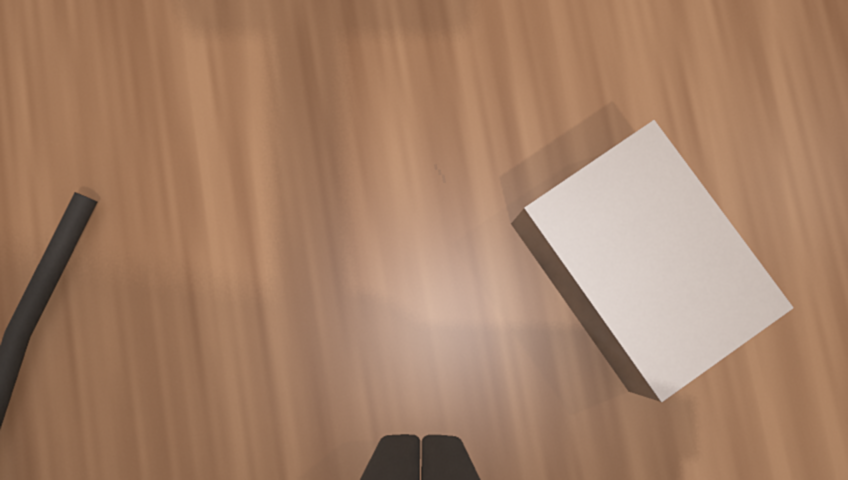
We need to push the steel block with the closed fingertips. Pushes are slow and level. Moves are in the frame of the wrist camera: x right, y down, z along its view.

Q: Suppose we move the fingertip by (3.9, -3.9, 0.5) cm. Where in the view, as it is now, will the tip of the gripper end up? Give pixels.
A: (624, 236)

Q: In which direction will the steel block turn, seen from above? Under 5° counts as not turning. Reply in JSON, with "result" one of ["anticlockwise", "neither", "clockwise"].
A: {"result": "clockwise"}
